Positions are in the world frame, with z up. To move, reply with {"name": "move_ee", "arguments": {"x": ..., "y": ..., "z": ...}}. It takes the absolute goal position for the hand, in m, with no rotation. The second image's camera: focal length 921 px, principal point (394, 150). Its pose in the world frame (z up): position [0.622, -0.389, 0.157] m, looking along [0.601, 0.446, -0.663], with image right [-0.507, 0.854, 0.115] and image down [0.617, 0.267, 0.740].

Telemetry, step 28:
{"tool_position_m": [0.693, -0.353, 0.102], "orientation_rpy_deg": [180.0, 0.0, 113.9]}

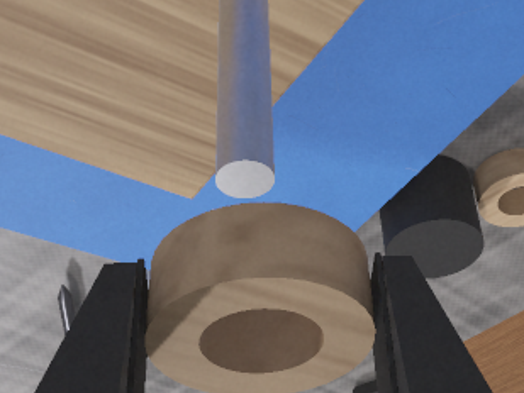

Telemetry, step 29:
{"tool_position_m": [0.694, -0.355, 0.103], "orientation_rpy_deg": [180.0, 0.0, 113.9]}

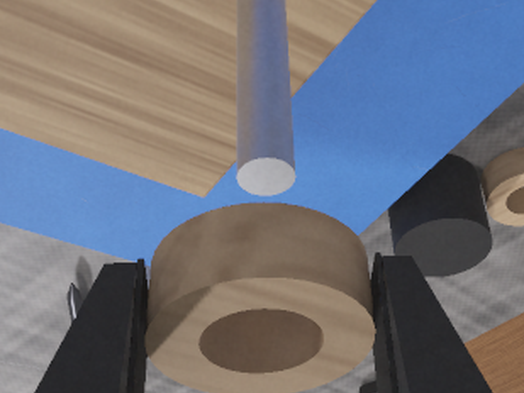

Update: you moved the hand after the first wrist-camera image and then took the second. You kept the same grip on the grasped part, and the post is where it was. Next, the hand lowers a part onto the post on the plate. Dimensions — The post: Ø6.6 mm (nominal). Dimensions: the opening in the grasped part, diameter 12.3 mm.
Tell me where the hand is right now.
[0.694, -0.355, 0.103]
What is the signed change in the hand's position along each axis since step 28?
[0.001, -0.002, 0.001]
